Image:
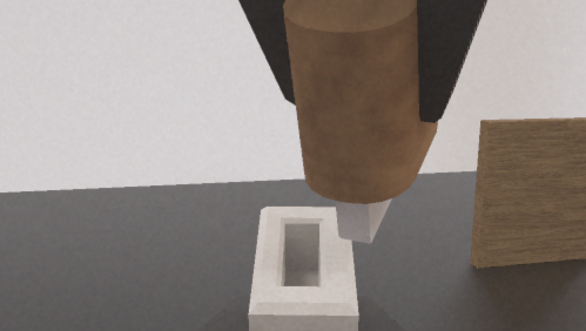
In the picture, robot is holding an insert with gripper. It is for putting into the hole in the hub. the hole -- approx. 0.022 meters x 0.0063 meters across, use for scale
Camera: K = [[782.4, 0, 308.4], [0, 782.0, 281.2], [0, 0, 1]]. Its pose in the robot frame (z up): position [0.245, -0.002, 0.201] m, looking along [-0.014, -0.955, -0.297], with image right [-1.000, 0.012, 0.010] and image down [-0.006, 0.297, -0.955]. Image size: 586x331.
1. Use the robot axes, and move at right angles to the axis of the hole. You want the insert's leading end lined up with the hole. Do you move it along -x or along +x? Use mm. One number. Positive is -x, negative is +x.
-12

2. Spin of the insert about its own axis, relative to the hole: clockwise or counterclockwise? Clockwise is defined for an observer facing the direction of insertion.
clockwise

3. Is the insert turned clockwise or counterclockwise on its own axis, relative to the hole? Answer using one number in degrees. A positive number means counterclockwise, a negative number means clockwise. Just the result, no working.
-21

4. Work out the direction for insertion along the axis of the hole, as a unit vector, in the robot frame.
[0.00, -0.24, -0.97]

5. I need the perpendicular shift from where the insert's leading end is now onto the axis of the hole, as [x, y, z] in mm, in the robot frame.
[11.8, -0.2, 0.0]

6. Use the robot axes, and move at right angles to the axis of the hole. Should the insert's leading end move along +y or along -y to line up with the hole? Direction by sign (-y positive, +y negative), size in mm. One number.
0

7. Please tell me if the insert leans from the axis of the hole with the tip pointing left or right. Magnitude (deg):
right, 6 deg

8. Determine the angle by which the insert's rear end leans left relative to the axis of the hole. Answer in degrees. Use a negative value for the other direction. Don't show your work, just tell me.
6

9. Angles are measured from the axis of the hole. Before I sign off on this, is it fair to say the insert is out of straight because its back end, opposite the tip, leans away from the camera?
No

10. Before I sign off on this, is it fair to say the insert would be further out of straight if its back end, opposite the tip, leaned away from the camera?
No

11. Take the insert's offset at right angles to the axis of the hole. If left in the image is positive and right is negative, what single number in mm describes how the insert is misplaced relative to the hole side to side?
-12 mm

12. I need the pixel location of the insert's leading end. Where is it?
(375, 201)

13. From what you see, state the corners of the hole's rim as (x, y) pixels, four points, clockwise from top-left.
(284, 219), (319, 220), (321, 284), (281, 283)

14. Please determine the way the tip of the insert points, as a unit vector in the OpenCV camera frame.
[0.10, 0.70, 0.70]

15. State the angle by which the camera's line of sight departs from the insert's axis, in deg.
51 deg

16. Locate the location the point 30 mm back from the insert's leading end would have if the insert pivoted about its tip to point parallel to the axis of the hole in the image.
(387, 9)

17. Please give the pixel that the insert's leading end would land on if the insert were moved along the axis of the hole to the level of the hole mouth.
(372, 250)
